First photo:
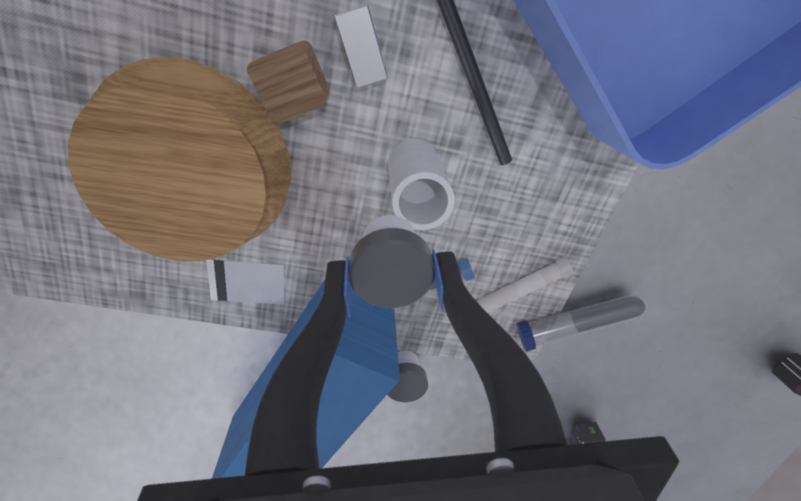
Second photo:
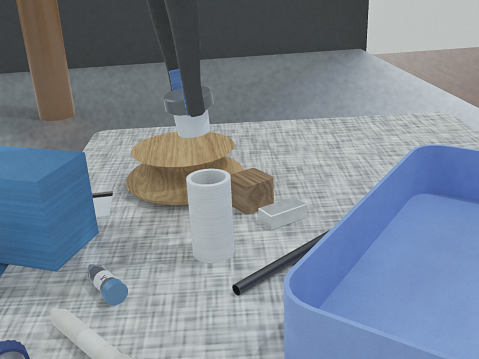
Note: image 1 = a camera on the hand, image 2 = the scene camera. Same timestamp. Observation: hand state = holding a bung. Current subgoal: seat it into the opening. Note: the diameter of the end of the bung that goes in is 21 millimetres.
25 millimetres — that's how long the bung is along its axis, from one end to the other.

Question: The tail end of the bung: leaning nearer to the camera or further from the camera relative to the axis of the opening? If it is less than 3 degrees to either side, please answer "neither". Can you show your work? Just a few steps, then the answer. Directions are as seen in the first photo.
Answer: Leading end at (389, 237)
20 mm back along its center line: (391, 268)
If it were straight, that would be at (391, 264)
The difference has a component of 4.4 px further from the camera
At about 2.46 px/mm, that's 4.4 / 2.46 = 1.8 mm
Its tail end leans asin(1.8 / 20) = 5° that way, so its leading end points nearer to the camera
So: further
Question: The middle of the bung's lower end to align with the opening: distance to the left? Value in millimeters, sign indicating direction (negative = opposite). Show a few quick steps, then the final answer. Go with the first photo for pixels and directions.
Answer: Leading end at (389, 237), opening at (423, 202)
Gap along the axis ≈ 24.9 mm
Pushed straight in, it lands at (387, 210)
Its miss has a component of 37.3 px to the left
Scale that way ≈ 2.3 px/mm
Offset = 37.3 / 2.3 = 16.2 mm
So: -16.2
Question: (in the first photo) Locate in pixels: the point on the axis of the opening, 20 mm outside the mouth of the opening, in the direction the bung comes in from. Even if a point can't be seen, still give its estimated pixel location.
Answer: (428, 222)
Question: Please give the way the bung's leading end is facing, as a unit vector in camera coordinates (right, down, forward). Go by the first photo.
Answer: [-0.07, -0.57, 0.82]
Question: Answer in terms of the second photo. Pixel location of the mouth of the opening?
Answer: (208, 177)
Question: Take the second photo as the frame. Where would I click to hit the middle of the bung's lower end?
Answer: (194, 131)
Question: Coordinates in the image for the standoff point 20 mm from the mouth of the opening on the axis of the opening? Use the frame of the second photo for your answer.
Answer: (206, 146)
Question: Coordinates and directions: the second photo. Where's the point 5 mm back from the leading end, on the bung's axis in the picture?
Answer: (192, 124)
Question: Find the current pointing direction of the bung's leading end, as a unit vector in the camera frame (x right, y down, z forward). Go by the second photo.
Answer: [0.13, 0.89, 0.43]
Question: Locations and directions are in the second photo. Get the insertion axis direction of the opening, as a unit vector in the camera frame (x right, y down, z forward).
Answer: [0.04, 0.91, 0.40]
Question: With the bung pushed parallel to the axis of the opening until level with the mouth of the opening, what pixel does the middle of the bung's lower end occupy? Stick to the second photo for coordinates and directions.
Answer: (197, 168)
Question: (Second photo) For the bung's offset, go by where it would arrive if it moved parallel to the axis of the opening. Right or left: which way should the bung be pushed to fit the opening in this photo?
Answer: It should be pushed to the right.
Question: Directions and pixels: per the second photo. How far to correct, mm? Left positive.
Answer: -6.5 mm
